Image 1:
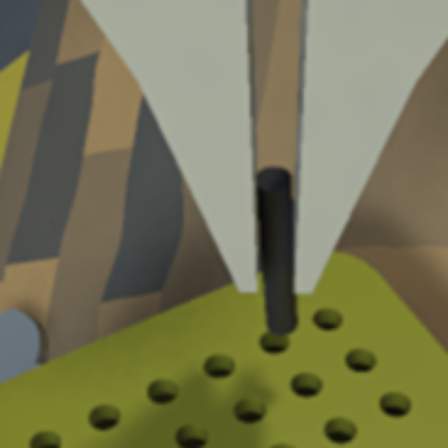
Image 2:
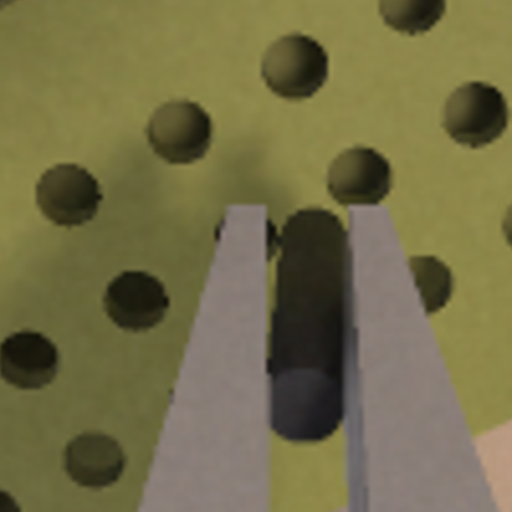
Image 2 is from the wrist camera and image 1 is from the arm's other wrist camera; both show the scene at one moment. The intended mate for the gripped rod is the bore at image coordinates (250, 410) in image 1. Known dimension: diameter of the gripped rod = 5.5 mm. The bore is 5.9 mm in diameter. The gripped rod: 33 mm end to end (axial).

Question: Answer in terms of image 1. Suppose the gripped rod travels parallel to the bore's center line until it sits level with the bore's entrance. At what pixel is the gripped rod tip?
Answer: (281, 385)

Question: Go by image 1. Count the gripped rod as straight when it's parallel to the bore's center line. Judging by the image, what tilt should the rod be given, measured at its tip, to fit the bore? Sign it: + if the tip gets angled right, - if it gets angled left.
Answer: -3°

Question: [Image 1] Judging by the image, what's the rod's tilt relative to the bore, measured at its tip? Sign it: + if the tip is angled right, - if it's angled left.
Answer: 3°

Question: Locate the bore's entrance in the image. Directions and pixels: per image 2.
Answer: (246, 240)

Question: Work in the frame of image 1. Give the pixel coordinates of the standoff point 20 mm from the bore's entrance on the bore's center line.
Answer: (248, 338)

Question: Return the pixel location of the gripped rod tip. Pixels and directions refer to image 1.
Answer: (282, 323)

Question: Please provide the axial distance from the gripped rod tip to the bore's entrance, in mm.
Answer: 17.2

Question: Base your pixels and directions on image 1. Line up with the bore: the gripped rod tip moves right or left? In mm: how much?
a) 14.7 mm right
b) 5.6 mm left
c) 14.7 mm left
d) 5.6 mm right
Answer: b

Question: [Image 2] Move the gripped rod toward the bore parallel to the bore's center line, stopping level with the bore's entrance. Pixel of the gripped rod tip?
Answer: (308, 179)

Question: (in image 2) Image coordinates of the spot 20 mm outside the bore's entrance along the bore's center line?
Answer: (245, 317)

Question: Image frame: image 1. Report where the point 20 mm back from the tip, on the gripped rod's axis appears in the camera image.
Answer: (277, 241)

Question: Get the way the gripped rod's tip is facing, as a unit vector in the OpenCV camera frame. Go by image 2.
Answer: [0.05, -0.39, 0.92]

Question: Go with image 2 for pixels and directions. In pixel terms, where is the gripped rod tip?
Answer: (313, 239)

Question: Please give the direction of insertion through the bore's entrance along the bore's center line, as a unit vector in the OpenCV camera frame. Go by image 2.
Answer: [0.00, -0.37, 0.93]

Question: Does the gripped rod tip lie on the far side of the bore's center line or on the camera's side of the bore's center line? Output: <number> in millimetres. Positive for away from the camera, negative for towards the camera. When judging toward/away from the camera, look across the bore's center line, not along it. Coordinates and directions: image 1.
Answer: 5.7

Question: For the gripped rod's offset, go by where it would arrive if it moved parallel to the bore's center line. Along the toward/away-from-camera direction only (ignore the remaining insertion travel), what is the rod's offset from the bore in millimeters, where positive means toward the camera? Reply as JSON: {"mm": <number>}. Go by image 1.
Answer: {"mm": -5.7}

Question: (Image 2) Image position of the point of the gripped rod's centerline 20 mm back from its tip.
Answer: (308, 331)

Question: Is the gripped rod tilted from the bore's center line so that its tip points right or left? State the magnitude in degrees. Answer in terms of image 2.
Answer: 3 deg right
